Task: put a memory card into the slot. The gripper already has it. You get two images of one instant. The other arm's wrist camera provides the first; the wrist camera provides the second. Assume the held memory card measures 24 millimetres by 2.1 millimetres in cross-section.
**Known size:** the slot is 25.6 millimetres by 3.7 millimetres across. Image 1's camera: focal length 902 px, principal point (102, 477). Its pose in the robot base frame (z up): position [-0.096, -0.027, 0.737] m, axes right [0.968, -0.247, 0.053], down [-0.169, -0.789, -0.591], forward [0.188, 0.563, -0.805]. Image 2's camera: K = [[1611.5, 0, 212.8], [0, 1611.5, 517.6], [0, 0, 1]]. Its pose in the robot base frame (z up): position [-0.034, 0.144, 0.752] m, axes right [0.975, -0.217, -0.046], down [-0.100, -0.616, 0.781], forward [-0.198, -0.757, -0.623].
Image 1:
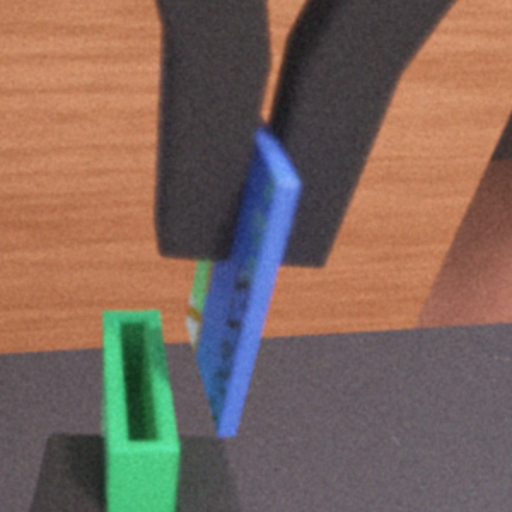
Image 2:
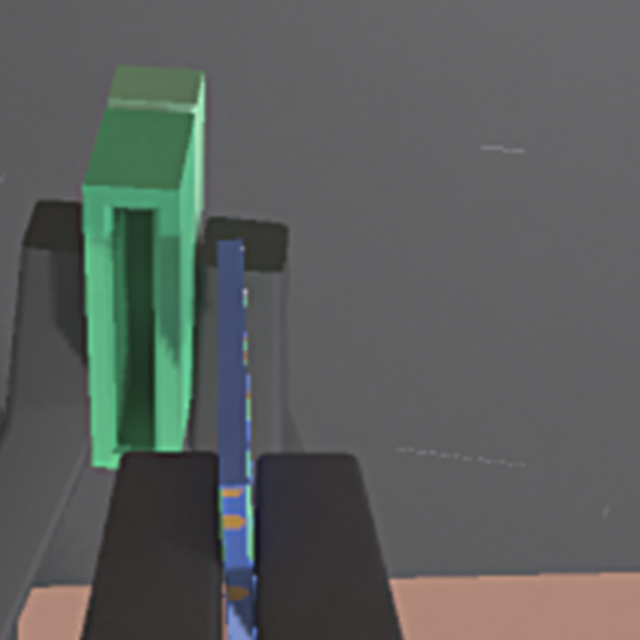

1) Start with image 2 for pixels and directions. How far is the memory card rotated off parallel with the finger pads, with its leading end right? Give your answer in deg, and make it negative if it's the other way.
0
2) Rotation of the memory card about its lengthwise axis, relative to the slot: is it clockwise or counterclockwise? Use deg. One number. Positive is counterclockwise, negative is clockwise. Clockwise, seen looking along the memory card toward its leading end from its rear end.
4
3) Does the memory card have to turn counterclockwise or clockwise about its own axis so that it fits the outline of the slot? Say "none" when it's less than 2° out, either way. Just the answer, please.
clockwise
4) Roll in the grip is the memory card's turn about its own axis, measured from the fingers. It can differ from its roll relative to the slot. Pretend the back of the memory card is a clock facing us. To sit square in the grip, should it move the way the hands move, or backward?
It should move the way the hands move, 4°.
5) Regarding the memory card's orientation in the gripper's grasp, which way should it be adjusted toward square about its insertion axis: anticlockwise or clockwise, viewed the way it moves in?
Clockwise
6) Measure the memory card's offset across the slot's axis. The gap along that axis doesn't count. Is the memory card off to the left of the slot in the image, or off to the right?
It's off to the right.
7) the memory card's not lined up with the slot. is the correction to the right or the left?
to the left
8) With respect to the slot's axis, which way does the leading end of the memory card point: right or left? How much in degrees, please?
left, 5°
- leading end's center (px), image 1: (208, 375)
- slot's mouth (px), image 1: (137, 374)
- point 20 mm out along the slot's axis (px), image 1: (143, 232)
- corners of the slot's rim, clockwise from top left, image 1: (118, 319), (145, 318), (158, 439), (127, 439)
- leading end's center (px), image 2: (235, 356)
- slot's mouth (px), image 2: (133, 338)
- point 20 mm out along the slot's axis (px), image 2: (102, 482)
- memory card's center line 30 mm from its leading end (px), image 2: (239, 592)
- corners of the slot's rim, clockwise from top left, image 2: (109, 210), (153, 212), (154, 452), (115, 449)
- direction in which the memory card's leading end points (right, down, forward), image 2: [0.00, -0.66, 0.75]
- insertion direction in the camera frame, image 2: [0.09, -0.65, 0.75]
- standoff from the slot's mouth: 0.04 cm
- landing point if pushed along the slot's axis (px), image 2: (235, 353)
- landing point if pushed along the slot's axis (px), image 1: (208, 377)
